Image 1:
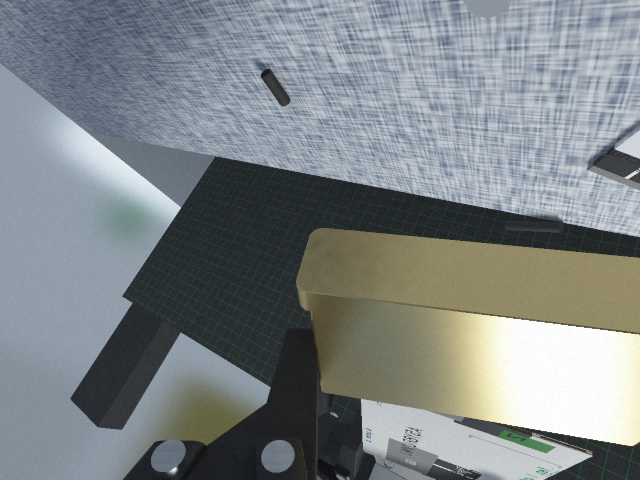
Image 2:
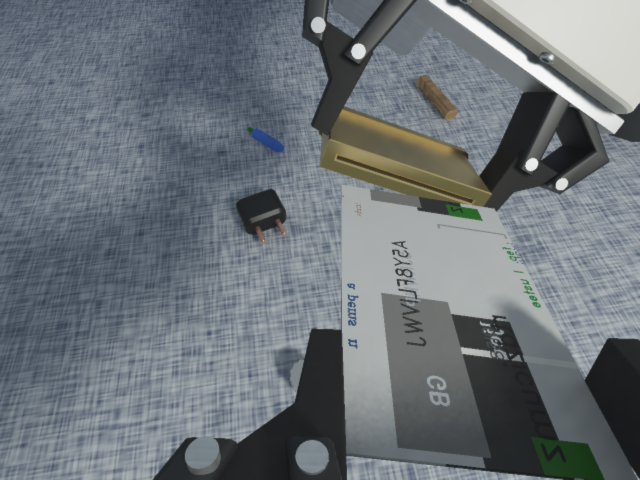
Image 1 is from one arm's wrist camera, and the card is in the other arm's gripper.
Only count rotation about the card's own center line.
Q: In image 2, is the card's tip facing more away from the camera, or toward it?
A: away
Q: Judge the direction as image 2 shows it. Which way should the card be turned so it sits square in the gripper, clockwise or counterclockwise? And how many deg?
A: counterclockwise, 7.9 deg
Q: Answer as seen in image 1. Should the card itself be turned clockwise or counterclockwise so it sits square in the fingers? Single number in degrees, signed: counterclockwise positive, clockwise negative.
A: -7.9
